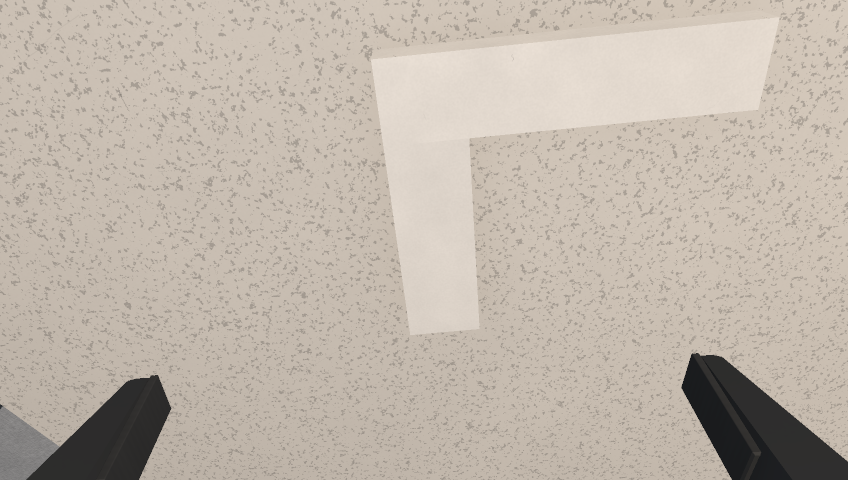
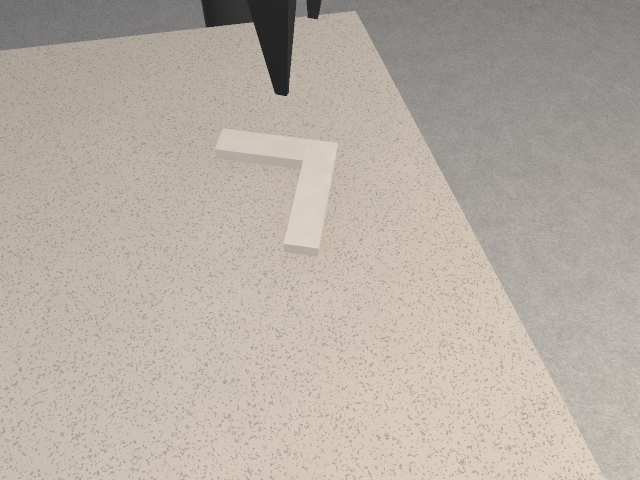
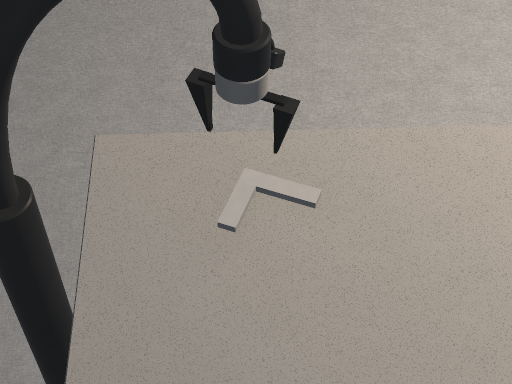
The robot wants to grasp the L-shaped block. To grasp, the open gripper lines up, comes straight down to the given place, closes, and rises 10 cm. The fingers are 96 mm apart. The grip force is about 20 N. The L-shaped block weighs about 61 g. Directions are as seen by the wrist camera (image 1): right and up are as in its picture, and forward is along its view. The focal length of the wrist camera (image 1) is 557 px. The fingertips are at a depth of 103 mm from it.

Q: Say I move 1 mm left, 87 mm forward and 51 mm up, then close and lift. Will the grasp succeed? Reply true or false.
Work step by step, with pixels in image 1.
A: Open fingertips: (282, 172) and (563, 161)
Their height above the table: 9 mm
Way in: clear.
The fingers overlap it by 3 mm from their tips.
Width at the pads: 28 mm
Once gripped, the pads press on it head-on.
Weight: about 61 g
Center of mass: (508, 150), 28 mm horizontally from the middle of where it's gripped
The pads can hold that.
Answer: true

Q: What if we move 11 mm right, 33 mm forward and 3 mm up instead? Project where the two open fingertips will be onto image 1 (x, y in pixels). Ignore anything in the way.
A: (275, 343) and (668, 327)

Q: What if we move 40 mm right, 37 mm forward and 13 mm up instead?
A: (393, 297) and (774, 282)
